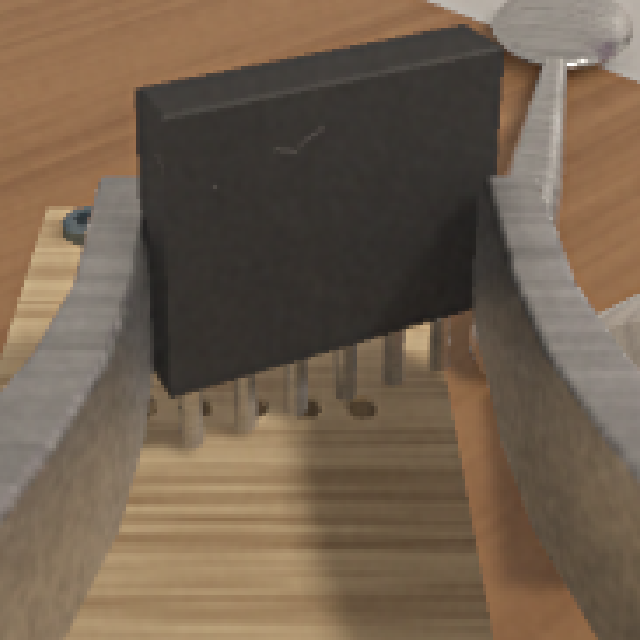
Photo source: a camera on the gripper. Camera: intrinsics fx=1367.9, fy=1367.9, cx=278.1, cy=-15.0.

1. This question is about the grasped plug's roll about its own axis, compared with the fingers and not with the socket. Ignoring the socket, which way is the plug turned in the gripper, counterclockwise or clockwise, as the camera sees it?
It's turned counterclockwise in the gripper.

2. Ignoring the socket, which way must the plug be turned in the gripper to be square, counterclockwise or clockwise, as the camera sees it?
It must be turned clockwise in the gripper.

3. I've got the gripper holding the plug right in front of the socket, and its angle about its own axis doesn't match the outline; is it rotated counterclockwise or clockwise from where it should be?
It's rotated 26° counterclockwise from where it should be.

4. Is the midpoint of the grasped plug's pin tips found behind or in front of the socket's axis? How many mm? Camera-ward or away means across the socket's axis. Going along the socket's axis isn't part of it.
In front, 0.2 mm

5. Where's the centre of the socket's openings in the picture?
[224, 406]

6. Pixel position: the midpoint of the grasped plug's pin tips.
[320, 401]

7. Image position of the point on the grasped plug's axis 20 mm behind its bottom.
[323, 211]

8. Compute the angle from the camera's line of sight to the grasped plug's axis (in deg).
52°

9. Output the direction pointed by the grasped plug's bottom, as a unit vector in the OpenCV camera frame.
[0.00, 0.93, 0.36]

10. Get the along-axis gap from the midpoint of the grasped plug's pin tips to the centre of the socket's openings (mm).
0.7 mm

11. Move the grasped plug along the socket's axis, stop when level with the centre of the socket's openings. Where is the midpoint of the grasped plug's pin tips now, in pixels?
[320, 407]
